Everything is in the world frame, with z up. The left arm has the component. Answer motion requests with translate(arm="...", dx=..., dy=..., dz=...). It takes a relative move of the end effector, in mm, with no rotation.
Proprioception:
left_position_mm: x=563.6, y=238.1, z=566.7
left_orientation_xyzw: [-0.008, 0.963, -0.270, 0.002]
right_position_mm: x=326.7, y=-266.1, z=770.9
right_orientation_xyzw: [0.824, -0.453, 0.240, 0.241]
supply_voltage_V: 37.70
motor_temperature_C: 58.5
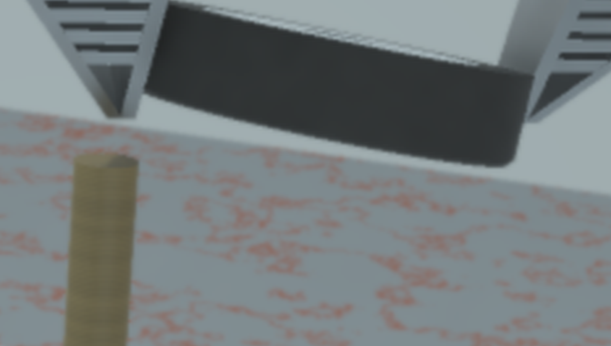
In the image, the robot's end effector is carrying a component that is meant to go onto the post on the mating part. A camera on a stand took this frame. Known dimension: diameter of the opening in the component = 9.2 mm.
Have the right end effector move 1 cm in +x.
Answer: translate(arm="right", dx=10.0, dy=0.0, dz=0.0)
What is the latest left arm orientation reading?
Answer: [-0.008, 0.963, -0.270, 0.002]
